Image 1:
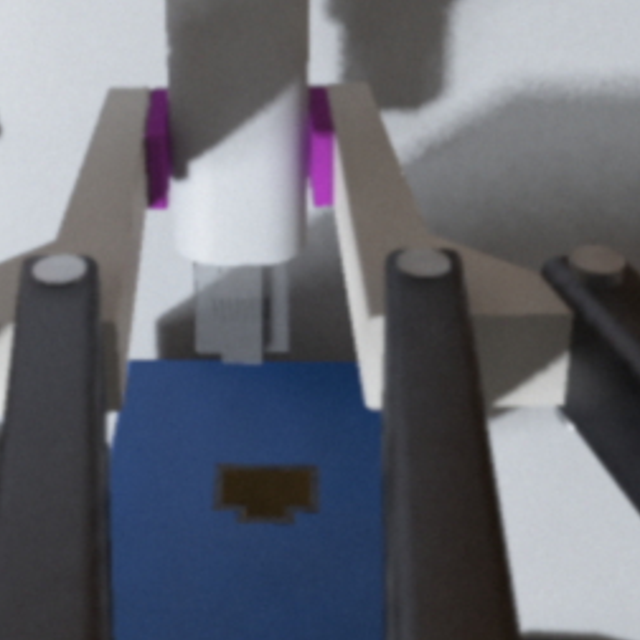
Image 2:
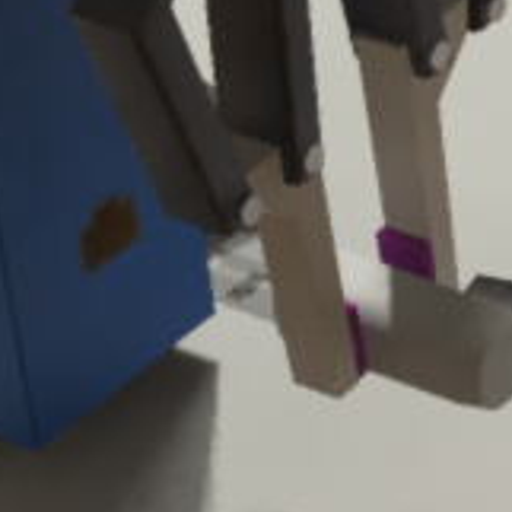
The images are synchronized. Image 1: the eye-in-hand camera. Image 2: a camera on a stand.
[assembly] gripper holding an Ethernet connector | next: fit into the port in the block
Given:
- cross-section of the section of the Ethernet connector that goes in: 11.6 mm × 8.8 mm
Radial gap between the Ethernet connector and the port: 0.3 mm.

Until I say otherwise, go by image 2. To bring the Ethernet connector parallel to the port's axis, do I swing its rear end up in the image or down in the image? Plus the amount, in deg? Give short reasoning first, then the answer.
Tip at x=233, y=266
50 mm back along its center line: x=477, y=353
If it were straight, that would be at x=477, y=353
The difference has a component of 0.9 px down in the image
At about 6.39 px/mm, that's 0.9 / 6.39 = 0.1 mm
Its rear end leans asin(0.1 / 50) = 0° that way
So: 0 degrees
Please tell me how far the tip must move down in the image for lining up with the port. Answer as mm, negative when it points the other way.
2.0
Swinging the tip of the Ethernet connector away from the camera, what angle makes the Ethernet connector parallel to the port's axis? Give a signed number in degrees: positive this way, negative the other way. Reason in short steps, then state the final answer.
If it were straight, the Ethernet connector would be seen about 54° from end-on
It's seen about 54° from end-on
Its rear end leans 54 - 54 = 0°
So: 0
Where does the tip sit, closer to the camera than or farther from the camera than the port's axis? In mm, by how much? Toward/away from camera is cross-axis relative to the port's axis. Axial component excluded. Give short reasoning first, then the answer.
Image 2: tip at x=233, y=266, port at x=108, y=235
Image 1: tip at x=241, y=338, port at x=265, y=487
Let g be the gap along the axis, d the offset away from image 2's camera, and s the offset downward in image 2
s ≈ -2.0 mm
In image 2 it looks 20.6 mm out along the axis: 0.79 g + 0.61 d = 20.6
In image 1 it looks -2.9 mm across the axis (right is positive): -0.72 d + 0.69 s = -2.9
Solving: g = 24.4 mm, d = 2.1 mm
So: Farther, 2.1 mm
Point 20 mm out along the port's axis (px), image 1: x=264, y=366
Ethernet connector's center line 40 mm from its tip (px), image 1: x=237, y=52
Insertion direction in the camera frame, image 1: [0.02, 0.92, 0.39]
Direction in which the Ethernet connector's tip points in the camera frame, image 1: [0.01, 0.92, 0.38]
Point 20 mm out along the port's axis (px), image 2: x=201, y=268
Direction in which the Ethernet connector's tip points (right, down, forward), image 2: [-0.82, -0.27, 0.50]
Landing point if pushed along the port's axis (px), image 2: x=120, y=226
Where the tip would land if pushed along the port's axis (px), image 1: x=244, y=487
